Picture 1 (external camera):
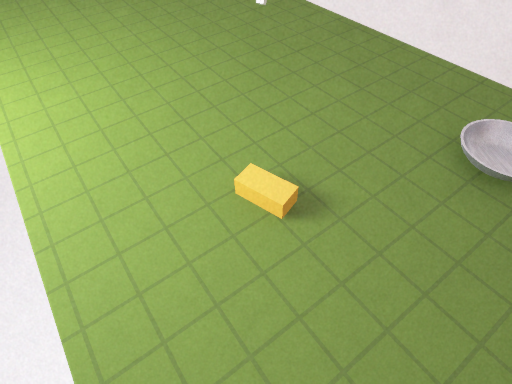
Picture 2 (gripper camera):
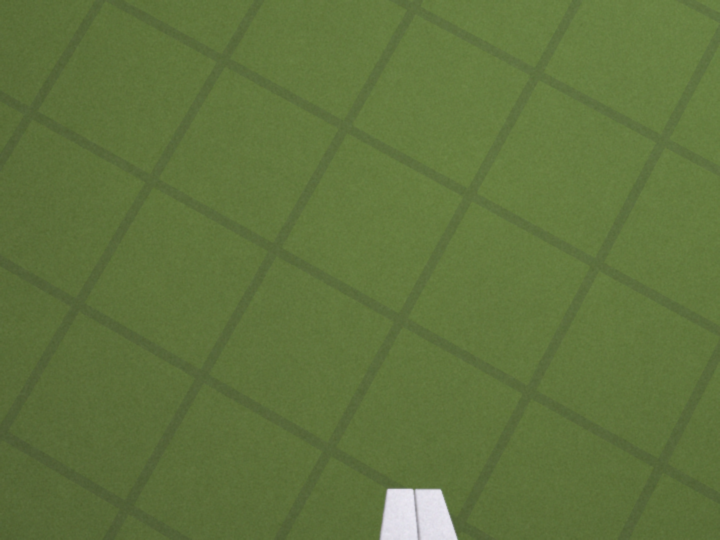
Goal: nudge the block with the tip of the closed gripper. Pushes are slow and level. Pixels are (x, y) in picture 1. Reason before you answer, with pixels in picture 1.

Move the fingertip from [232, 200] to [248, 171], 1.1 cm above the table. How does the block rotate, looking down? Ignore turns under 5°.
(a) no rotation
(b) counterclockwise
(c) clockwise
Center of mass: [265, 190]
Looking along the push, its line passes 2.7 cm left of the center of mass.
Pushing on the left turns it clockwise.
Answer: c
